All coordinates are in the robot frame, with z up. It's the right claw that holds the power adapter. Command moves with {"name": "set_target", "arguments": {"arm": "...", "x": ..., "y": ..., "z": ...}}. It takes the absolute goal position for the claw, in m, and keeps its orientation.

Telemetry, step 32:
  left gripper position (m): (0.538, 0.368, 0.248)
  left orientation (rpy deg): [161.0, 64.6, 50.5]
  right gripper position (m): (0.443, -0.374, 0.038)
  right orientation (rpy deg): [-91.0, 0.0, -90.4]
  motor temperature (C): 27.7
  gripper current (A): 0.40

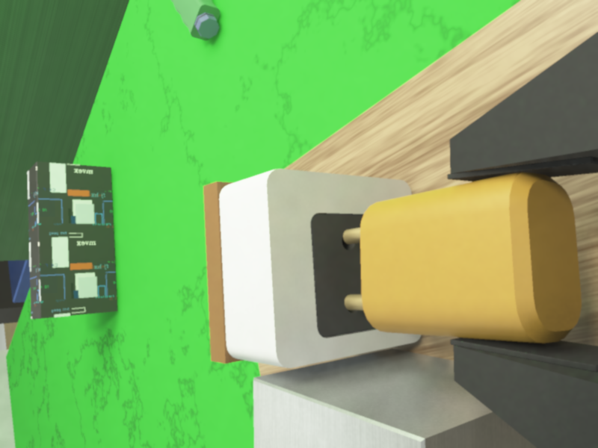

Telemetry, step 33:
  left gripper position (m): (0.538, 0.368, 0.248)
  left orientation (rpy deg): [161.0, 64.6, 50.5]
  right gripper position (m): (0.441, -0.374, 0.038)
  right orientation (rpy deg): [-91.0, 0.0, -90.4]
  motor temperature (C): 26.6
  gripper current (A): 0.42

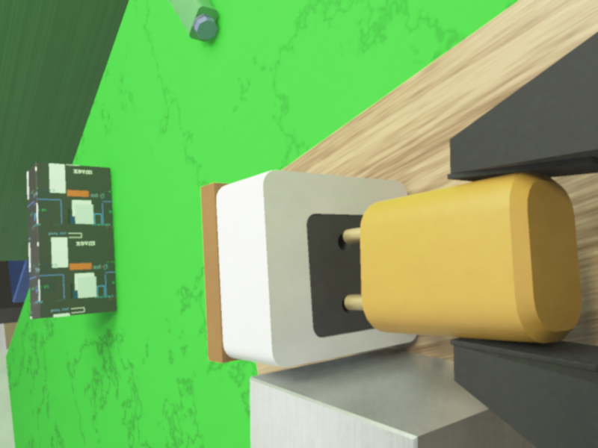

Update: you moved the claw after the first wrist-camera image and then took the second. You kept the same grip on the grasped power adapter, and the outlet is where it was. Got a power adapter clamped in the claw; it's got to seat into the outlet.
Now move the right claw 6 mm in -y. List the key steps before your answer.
Now at (0.441, -0.374, 0.038)
Move by (0.000, -0.006, 0.000)
x: 0.441 + 0.000 = 0.441
y: -0.374 - 0.006 = -0.380
z: 0.038 + 0.000 = 0.038
Answer: {"name": "set_target", "arguments": {"arm": "right", "x": 0.441, "y": -0.380, "z": 0.038}}
